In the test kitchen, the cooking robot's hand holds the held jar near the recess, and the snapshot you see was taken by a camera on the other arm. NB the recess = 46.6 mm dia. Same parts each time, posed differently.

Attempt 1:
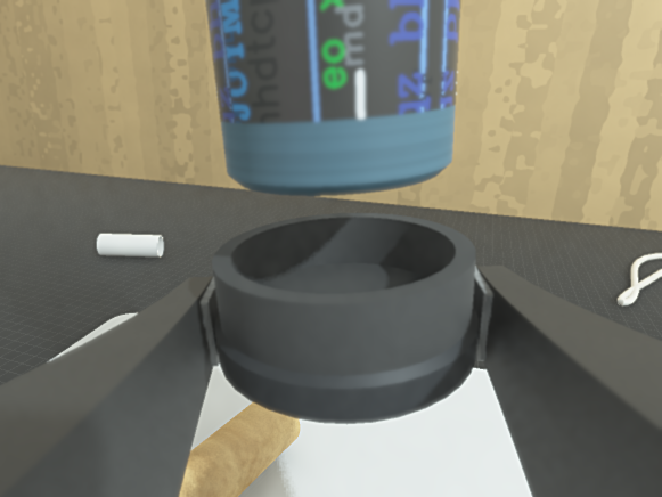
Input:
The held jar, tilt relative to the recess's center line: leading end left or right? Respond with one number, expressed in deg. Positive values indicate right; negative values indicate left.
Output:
0
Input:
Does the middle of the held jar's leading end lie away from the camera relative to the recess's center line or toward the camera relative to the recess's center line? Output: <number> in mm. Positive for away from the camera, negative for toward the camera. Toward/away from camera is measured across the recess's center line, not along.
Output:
0.0
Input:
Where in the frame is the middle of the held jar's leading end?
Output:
[337, 172]
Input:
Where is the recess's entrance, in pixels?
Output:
[340, 247]
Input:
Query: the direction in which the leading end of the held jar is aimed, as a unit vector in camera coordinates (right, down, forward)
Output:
[0.07, 0.92, 0.38]

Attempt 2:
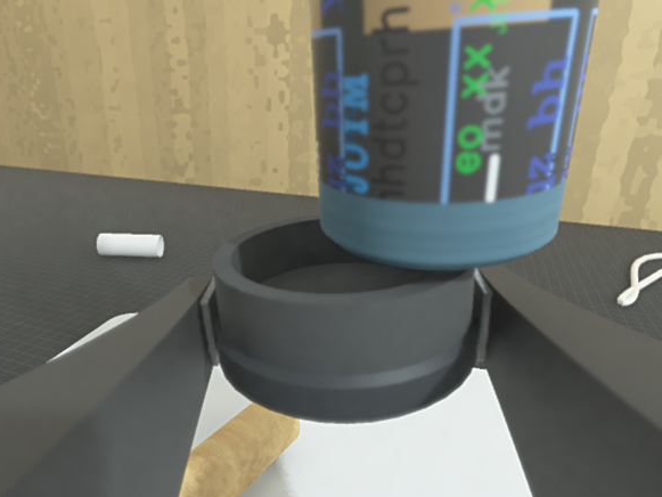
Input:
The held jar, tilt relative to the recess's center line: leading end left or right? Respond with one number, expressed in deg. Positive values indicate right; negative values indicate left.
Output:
-1
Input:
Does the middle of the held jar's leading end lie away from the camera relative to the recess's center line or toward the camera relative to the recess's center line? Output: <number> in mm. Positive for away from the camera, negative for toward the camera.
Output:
-2.7
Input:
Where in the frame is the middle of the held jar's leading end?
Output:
[431, 226]
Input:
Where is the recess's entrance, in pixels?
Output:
[340, 247]
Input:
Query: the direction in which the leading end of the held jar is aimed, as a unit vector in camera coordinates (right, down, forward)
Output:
[0.07, 0.90, 0.44]

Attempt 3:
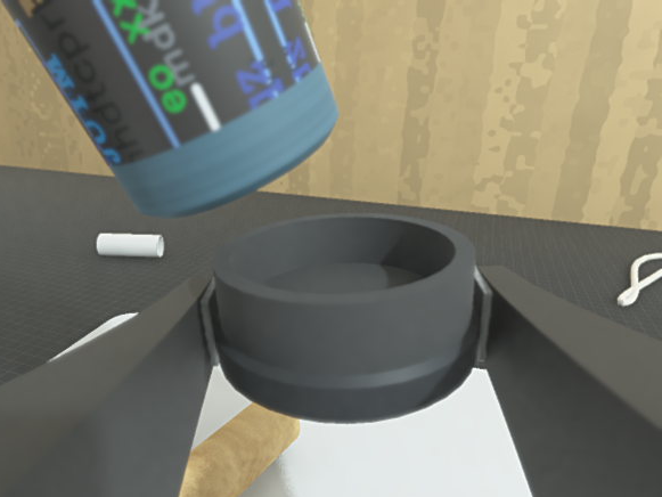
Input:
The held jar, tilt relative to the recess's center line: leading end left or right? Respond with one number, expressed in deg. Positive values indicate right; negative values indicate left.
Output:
+19
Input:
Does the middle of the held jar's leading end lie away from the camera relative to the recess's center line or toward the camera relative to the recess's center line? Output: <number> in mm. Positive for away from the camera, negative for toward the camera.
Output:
+0.9
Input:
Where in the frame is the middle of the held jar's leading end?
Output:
[239, 163]
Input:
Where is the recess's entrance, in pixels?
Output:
[340, 247]
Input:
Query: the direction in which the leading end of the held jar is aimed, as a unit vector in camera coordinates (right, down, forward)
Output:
[0.39, 0.78, 0.49]
